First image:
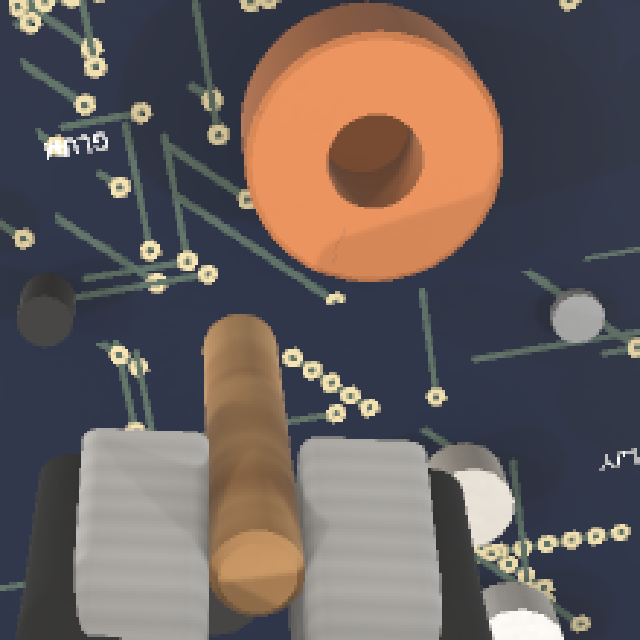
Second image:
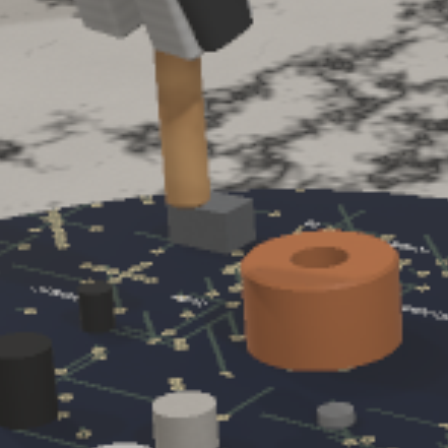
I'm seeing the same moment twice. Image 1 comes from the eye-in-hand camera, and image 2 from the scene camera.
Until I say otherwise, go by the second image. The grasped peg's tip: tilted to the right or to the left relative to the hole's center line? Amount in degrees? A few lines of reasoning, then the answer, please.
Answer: Tip at (188, 202)
10 mm back along its center line: (181, 109)
If it were straight, that would be at (181, 109)
The difference has a component of 0.0 px to the left
At about 9.98 px/mm, that's 0.0 / 9.98 = 0.0 mm
Its rear end leans asin(0.0 / 10) = 0° that way
Answer: 0°
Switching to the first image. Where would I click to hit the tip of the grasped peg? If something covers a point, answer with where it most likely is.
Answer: (239, 346)
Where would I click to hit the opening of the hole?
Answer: (375, 161)
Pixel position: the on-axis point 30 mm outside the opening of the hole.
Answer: (433, 335)
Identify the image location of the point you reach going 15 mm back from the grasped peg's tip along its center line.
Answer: (247, 447)
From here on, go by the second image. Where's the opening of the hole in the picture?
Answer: (319, 257)
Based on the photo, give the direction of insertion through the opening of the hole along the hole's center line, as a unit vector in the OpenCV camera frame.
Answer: [0.03, 0.91, 0.40]
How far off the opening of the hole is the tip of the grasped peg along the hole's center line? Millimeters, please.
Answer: 7.0 mm
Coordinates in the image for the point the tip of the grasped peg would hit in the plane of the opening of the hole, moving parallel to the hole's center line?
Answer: (193, 266)
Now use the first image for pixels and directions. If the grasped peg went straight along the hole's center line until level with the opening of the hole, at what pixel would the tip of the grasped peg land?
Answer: (236, 306)
